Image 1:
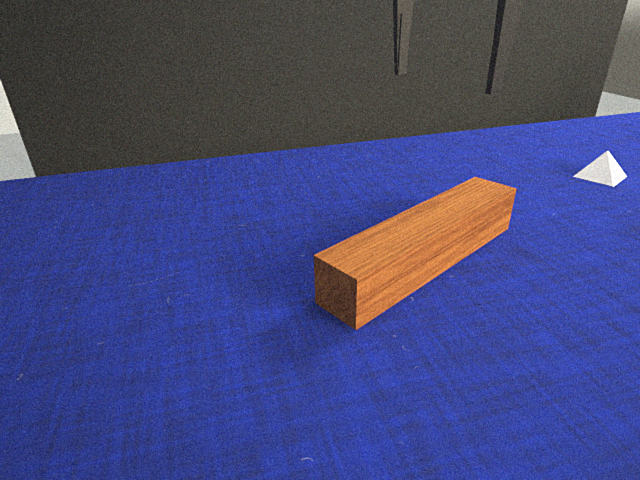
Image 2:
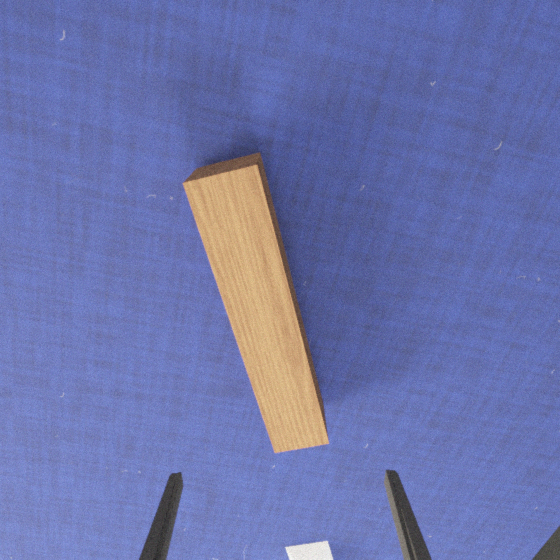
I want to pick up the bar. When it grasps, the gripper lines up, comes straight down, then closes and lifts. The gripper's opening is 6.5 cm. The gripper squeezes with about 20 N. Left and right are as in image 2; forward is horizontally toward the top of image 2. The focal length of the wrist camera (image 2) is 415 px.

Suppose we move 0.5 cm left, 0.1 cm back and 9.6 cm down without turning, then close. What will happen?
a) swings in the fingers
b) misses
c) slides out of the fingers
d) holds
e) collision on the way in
d
